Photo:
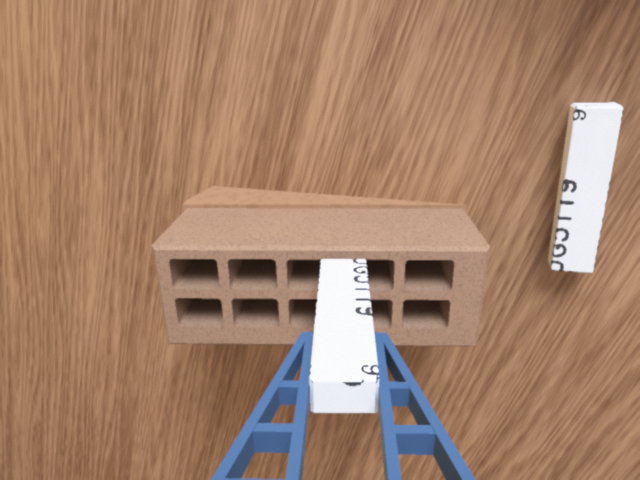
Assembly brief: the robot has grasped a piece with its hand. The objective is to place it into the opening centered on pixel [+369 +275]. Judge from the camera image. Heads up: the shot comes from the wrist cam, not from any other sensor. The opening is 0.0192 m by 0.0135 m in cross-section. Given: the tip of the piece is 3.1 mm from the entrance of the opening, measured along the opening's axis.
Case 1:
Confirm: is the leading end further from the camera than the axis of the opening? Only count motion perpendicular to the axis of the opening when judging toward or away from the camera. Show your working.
Leading end at (343, 272), opening at (369, 275)
Gap along the axis ≈ 3.1 mm
Pushed straight in, it lands at (343, 268)
Its miss has a component of 7.7 px nearer to the camera
Scale that way ≈ 2.28 px/mm
Offset = 7.7 / 2.28 = 3.4 mm
Answer: No

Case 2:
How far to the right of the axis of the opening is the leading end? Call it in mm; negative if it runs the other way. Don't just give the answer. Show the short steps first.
Leading end at (343, 272), opening at (369, 275)
Gap along the axis ≈ 3.1 mm
Pushed straight in, it lands at (343, 268)
Its miss has a component of 26.2 px to the left
Scale that way ≈ 2.53 px/mm
Offset = 26.2 / 2.53 = 10.4 mm
Answer: -10.4

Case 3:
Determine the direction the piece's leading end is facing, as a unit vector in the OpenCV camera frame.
[0.02, -0.39, 0.92]

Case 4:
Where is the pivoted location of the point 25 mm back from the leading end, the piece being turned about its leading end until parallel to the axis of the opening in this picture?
(343, 303)
